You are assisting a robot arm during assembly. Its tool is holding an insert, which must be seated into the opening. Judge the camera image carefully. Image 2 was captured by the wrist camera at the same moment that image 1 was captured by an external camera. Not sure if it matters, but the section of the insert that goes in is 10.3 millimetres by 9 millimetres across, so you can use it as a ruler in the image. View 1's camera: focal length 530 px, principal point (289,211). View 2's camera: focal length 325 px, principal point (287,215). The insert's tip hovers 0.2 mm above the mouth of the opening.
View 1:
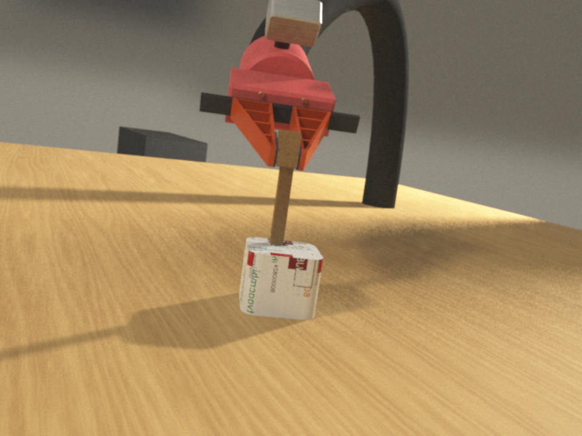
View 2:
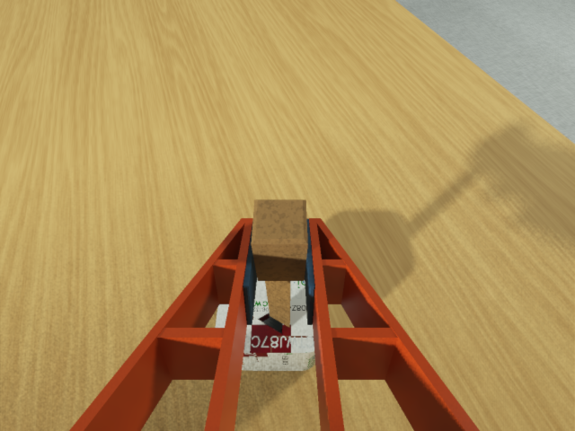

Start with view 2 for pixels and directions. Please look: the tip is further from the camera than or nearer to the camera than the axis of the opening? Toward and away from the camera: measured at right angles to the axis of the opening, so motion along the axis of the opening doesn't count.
further
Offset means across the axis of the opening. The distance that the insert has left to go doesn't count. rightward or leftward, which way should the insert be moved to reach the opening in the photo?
leftward
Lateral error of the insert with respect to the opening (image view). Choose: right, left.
Right
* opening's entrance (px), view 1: (280,244)
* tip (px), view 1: (274,243)
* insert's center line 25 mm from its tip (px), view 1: (279,207)
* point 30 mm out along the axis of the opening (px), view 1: (286,201)
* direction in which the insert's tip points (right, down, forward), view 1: [-0.14, 0.98, 0.15]
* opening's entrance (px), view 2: (274,318)
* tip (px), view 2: (283,316)
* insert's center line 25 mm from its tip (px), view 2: (282,295)
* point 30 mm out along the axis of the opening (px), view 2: (271,292)
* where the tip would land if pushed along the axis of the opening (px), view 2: (283,316)
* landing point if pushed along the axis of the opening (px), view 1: (274,244)
